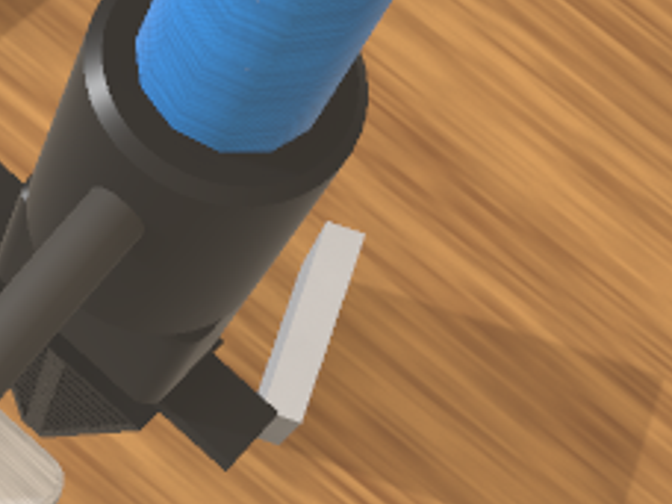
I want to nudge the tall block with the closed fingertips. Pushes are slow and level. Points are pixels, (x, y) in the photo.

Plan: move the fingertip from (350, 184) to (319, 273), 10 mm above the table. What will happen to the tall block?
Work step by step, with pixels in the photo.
In the photo, it goes mostly down.
The center of mass is at (301, 338). Projected to the push's height, it's at (292, 350).
The push's line passes through the center of mass.
Pushing down, through the center of mass, slides it with almost no turn.
Answer: It slides along with almost no turn.
